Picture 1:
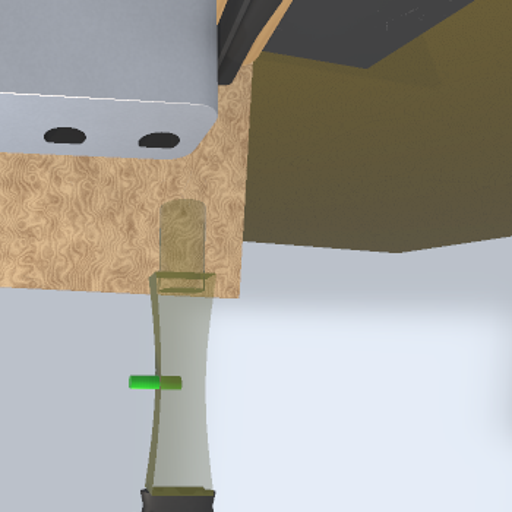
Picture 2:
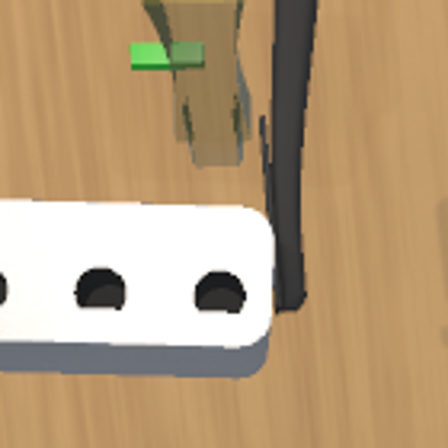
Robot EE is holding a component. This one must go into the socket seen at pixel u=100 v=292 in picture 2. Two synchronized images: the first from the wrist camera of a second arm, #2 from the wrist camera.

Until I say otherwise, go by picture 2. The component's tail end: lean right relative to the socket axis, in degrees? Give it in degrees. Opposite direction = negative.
-1.5
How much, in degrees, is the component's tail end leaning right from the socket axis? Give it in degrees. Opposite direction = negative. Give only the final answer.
-1.5
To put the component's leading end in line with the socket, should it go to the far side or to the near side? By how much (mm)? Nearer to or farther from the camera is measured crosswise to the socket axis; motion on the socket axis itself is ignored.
11.6 mm to the near side
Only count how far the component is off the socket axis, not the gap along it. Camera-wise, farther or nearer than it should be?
Farther
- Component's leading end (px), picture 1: (182, 206)
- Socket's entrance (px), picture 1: (65, 137)
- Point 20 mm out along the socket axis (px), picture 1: (65, 223)
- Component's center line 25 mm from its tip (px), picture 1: (180, 333)
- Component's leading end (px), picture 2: (217, 152)
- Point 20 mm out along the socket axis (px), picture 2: (84, 263)
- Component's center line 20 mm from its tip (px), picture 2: (210, 102)
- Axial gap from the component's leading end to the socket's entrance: 21.5 mm
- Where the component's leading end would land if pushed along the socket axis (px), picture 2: (220, 196)
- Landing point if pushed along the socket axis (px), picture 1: (181, 98)
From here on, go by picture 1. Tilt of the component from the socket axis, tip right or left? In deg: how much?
1.5° right
